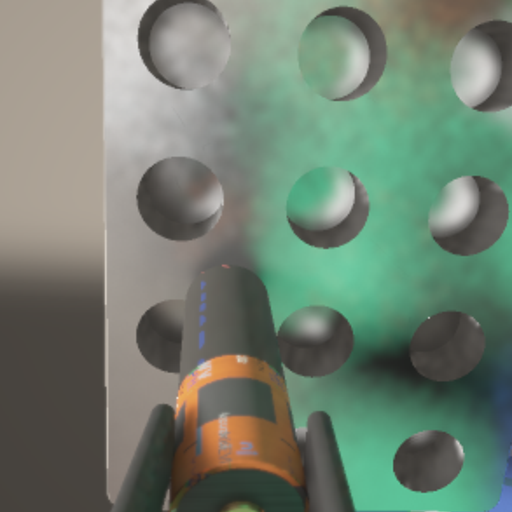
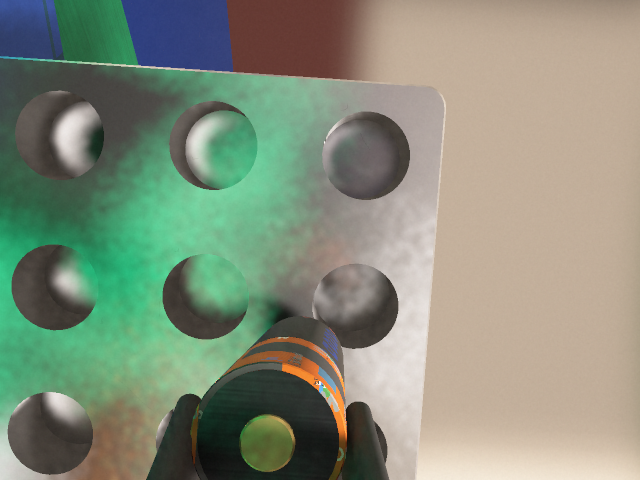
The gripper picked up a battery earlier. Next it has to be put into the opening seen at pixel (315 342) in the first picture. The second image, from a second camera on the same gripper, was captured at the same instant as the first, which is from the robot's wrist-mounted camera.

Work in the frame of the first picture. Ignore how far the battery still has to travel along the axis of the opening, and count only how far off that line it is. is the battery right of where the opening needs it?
no
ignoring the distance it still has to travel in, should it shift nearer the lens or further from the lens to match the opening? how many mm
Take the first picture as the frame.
further from the lens, 17.5 mm
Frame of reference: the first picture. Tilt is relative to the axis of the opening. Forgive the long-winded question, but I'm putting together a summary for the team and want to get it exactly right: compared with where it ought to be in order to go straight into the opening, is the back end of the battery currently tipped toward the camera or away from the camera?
Away
